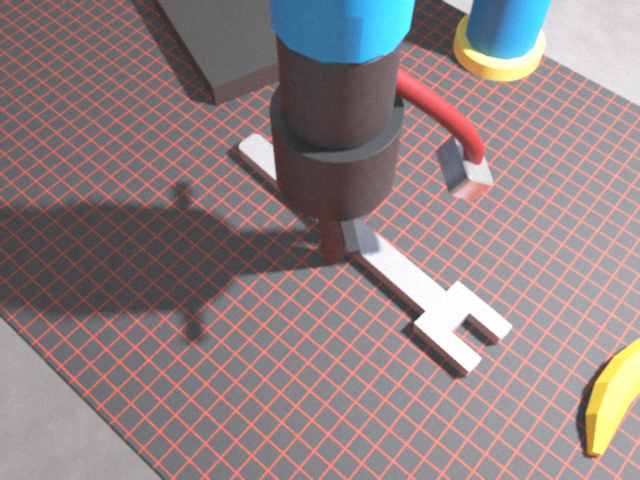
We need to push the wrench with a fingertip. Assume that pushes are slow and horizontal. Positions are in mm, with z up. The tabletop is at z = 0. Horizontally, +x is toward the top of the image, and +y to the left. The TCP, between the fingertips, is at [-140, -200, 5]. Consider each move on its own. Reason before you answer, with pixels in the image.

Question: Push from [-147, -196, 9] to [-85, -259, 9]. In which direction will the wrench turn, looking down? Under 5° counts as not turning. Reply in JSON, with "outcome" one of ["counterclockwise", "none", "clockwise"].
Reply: Center of mass: [368, 247]
Path: [327, 261] to [398, 200]
Looking along the push, its line passes 13 mm left of the center of mass.
Pushing on the left turns it clockwise.
Answer: {"outcome": "clockwise"}

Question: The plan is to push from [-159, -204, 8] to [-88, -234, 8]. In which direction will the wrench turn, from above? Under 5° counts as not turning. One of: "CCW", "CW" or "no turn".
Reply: Center of mass: [368, 247]
Path: [336, 275] to [369, 203]
Looking along the push, its line passes 14 mm left of the center of mass.
Pushing on the left turns it clockwise.
Answer: CW

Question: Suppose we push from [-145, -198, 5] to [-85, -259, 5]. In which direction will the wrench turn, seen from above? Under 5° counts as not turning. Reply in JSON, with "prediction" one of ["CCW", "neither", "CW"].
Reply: Center of mass: [368, 247]
Path: [330, 262] to [398, 203]
Looking along the push, its line passes 13 mm left of the center of mass.
Pushing on the left turns it clockwise.
Answer: {"prediction": "CW"}

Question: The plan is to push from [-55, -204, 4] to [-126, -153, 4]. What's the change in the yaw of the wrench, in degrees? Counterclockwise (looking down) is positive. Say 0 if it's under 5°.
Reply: Center of mass: [368, 247]
Path: [335, 175] to [276, 243]
Looking along the push, its line passes 66 mm right of the center of mass.
Pushing on the right turns it counterclockwise.
Answer: 27

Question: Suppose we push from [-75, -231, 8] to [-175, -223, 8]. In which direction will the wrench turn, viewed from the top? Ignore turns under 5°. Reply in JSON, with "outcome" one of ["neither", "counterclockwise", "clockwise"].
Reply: Center of mass: [368, 247]
Path: [366, 191] to [361, 293]
Looking along the push, its line passes 4 mm right of the center of mass.
The fingertip meets that side 41° from head-on, so it slides along it, and the force ends up right of the center of mass.
That turns it counterclockwise.
Answer: {"outcome": "counterclockwise"}

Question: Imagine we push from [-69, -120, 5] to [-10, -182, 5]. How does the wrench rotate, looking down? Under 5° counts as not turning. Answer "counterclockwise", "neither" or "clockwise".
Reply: Center of mass: [368, 247]
Path: [242, 188] to [311, 136]
Looking along the push, its line passes 122 mm left of the center of mass.
Pushing on the left turns it clockwise.
Answer: clockwise

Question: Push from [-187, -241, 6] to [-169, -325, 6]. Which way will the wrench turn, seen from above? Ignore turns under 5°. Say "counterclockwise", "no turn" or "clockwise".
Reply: Center of mass: [368, 247]
Path: [383, 307] to [484, 287]
Looking along the push, its line passes 56 mm right of the center of mass.
Pushing on the right turns it counterclockwise.
Answer: counterclockwise
